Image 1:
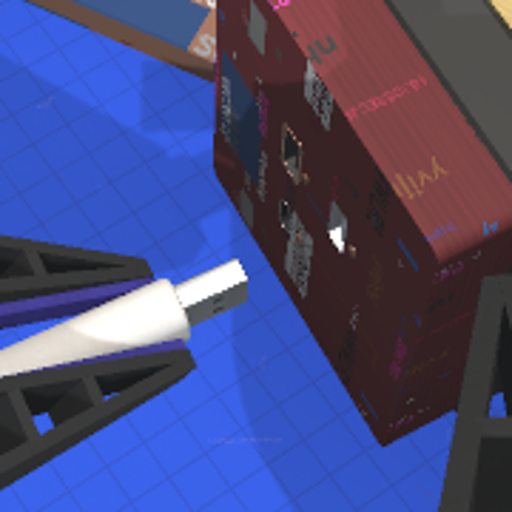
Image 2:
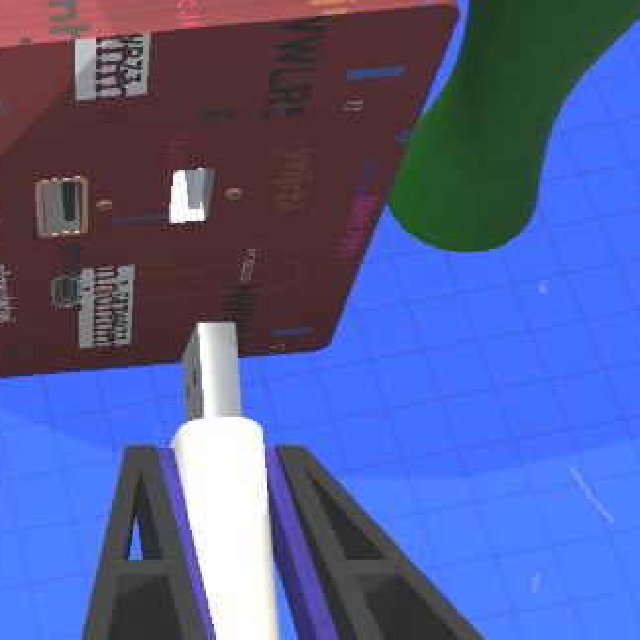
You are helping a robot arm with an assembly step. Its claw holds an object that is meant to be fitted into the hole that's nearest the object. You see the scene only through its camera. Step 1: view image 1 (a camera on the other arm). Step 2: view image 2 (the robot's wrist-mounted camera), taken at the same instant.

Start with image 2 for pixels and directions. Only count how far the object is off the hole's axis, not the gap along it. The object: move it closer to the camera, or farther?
Closer

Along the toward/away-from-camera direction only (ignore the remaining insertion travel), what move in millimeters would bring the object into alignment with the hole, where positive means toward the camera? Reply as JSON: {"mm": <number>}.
{"mm": 3}

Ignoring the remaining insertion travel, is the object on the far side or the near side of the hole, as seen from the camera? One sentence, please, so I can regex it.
It is on the far side.

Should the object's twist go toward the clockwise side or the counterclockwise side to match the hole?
counterclockwise

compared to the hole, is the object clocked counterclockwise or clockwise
clockwise

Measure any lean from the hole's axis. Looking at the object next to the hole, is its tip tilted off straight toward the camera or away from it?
Its tip is tilted off toward the camera.

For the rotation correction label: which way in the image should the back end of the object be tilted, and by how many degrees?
Right, 3.7°

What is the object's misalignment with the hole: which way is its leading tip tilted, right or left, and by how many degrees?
Right, 3.7 degrees

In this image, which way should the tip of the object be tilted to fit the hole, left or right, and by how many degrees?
Left, 3.7 degrees
